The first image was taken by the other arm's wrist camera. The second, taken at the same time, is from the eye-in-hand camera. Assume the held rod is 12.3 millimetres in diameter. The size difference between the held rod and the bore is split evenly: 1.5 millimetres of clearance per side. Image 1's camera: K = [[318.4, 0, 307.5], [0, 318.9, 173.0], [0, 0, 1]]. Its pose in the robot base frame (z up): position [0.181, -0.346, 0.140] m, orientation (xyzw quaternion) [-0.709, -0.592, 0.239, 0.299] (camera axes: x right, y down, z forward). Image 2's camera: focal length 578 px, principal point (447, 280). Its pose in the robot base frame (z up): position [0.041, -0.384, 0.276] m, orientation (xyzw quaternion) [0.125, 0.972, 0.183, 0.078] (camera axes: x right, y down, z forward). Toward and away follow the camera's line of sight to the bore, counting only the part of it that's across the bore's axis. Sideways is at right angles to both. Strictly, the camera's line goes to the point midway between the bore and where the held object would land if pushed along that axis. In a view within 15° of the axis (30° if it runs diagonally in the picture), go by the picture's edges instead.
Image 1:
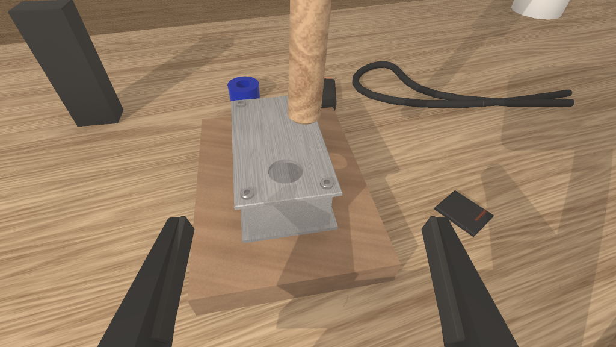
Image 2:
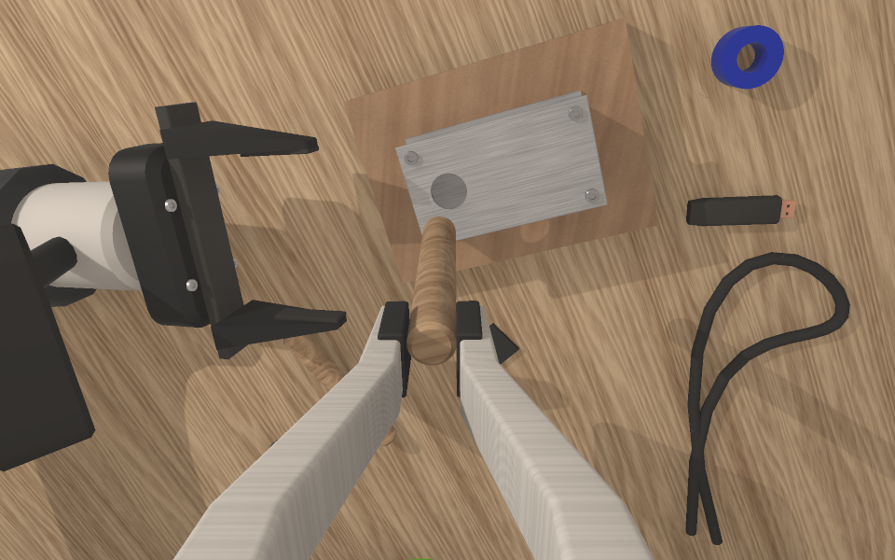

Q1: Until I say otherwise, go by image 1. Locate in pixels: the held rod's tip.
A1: (303, 117)
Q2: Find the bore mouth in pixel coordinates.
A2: (285, 170)
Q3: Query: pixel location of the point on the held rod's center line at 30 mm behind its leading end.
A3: (308, 33)
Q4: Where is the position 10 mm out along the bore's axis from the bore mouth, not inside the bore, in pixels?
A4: (284, 153)
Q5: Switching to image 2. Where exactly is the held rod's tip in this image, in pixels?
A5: (439, 230)
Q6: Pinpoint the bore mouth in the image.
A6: (448, 191)
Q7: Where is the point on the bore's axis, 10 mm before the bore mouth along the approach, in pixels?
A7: (446, 197)
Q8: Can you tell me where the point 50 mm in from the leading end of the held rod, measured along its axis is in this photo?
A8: (435, 287)
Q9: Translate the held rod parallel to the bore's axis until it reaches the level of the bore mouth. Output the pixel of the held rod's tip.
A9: (447, 210)
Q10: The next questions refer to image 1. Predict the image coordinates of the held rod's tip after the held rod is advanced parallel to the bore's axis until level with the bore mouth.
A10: (303, 173)
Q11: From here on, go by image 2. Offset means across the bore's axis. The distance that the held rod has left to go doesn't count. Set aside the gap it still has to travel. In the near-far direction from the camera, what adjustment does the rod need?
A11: Move it nearer the camera.
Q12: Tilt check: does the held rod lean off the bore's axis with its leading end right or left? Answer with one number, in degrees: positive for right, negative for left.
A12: -6
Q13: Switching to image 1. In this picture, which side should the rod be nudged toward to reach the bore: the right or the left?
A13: It should be nudged toward the left.
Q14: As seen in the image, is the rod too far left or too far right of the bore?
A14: Too far right
